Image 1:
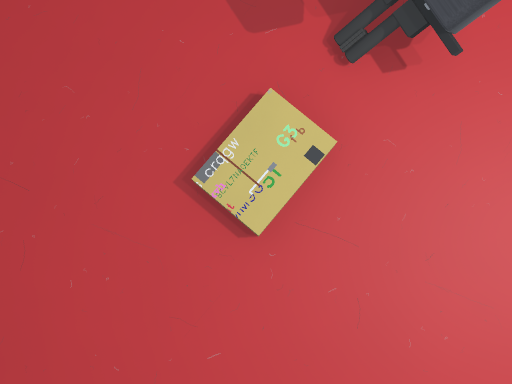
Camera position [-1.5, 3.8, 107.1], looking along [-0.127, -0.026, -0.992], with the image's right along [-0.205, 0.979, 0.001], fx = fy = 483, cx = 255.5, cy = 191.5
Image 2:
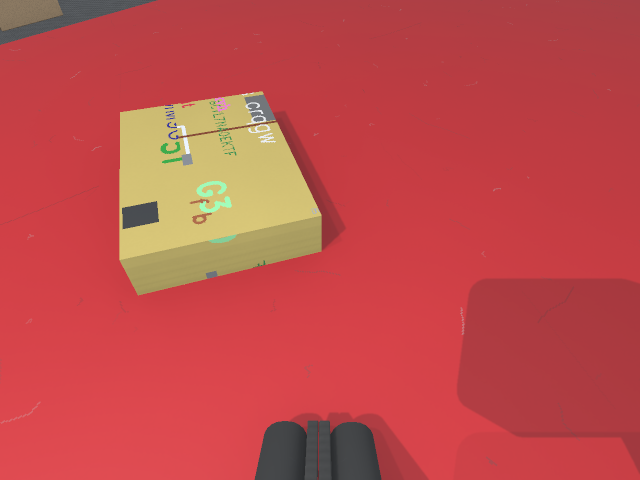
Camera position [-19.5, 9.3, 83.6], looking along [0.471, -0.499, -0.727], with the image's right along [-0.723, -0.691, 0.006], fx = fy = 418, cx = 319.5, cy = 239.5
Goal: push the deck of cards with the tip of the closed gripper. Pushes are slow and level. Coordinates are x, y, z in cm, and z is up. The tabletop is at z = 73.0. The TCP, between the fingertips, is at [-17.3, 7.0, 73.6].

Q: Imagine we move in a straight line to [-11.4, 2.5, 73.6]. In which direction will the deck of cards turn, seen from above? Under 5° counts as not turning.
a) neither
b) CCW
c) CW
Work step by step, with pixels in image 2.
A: The push goes from [318, 437] to [285, 217].
In image 2, it goes mostly up.
The center of mass is at [211, 175]. Projected to the push's height, it's at [212, 180].
The push's line passes right of the center of mass.
Pushing up, right of the center of mass, turns it counterclockwise.
Answer: b

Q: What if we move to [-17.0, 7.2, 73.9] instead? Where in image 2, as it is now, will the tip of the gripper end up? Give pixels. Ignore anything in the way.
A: [301, 429]

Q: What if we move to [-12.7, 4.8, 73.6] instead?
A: [260, 274]

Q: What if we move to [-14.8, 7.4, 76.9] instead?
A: [211, 303]
